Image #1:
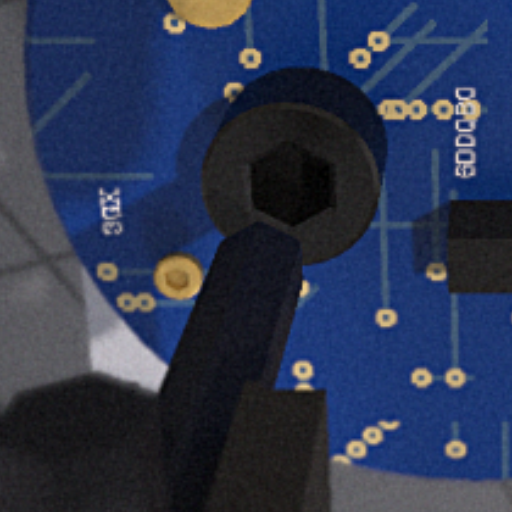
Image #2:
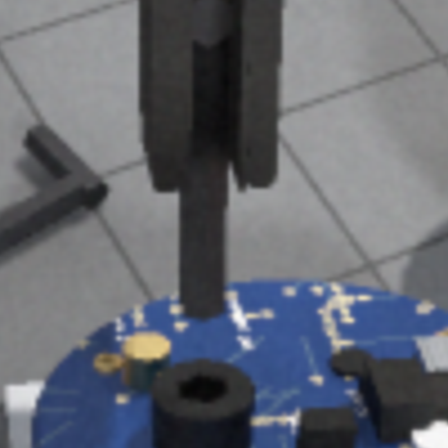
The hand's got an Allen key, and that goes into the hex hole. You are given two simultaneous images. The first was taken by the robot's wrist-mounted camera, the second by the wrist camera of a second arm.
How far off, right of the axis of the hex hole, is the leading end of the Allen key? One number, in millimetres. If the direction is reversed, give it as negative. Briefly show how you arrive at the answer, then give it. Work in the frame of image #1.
Leading end at (263, 259), hex hole at (289, 188)
Gap along the axis ≈ 11.9 mm
Pushed straight in, it lands at (287, 188)
Its miss has a component of 2.3 px left
Scale that way ≈ 13.09 px/mm
Offset = 2.3 / 13.09 = 0.2 mm
So: -0.2
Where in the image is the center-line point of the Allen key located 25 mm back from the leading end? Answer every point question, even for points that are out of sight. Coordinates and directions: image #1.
(186, 483)
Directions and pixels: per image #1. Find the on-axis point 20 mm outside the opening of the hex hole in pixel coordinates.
(245, 318)
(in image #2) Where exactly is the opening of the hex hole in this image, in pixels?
(202, 386)
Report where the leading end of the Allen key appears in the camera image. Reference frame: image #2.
(202, 310)
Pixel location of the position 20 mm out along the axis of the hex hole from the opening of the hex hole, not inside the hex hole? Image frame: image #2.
(204, 255)
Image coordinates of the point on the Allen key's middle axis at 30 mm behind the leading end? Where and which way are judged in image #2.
(204, 93)
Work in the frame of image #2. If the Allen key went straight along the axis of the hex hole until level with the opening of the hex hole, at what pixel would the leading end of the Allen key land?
(201, 386)
